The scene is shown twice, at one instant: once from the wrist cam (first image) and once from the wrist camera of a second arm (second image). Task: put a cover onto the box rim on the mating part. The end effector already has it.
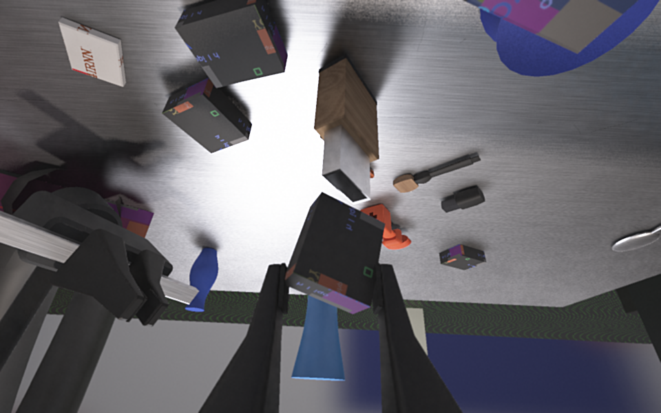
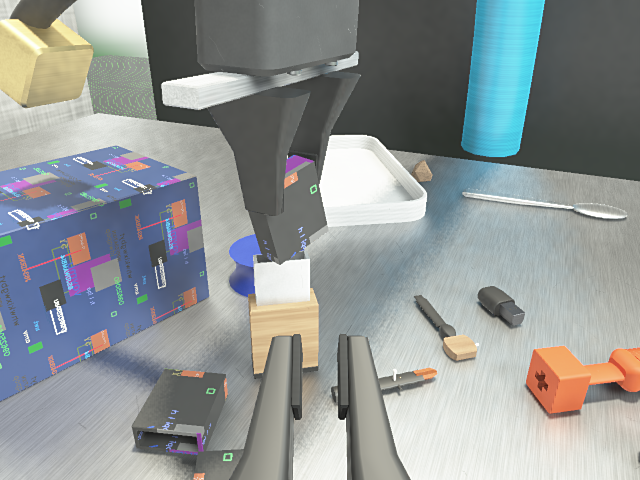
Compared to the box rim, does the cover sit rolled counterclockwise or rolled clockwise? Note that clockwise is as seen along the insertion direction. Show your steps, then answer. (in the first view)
Across its leading end, its midline runs from [315, 198] to [377, 229]
Matched to the box rim, that would run from [328, 191] to [363, 234]
So it's rolled about 32° counterclockwise
Final answer: counterclockwise
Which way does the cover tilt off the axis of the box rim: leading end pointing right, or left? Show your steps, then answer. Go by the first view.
Leading end at [347, 214]
30 mm back along its center line: [328, 282]
If it were straight, that would be at [345, 287]
The difference has a component of 16.9 px left
At about 2.84 px/mm, that's 16.9 / 2.84 = 6.0 mm
Its tail end leans asin(6.0 / 30) = 12° that way, so its leading end points right
Final answer: right
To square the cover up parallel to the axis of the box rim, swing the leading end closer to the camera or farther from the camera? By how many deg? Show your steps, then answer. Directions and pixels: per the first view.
If it were straight, the cover would be seen about 61° from end-on
It's seen about 54° from end-on
Its tail end leans 61 - 54 = 7° closer to the camera, so its leading end points farther from the camera
Final answer: 7° closer
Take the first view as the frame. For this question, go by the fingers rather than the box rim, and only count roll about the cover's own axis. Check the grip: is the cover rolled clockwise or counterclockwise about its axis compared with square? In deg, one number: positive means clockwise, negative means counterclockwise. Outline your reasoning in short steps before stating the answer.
Across its leading end, its midline runs from [315, 198] to [377, 229]
Square in the fingers, that would run from [312, 207] to [382, 221]
So it's rolled about 26° clockwise
Final answer: +26
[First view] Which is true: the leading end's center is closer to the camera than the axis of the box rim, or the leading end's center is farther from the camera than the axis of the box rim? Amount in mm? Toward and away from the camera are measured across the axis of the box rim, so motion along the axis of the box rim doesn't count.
7.1 mm farther
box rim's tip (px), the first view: [347, 188]
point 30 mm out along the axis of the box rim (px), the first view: [345, 259]
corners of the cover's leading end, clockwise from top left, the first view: [322, 190], [385, 223], [369, 235], [309, 206]
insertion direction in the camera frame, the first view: [0.04, -0.86, 0.51]
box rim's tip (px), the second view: [281, 256]
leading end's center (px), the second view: [295, 243]
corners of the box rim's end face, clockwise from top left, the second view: [252, 254], [306, 250], [309, 258], [254, 263]
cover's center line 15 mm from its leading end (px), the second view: [288, 214]
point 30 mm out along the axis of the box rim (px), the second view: [279, 194]
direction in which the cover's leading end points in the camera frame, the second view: [0.18, 0.80, 0.57]
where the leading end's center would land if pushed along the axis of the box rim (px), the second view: [296, 259]
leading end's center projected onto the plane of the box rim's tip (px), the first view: [347, 197]
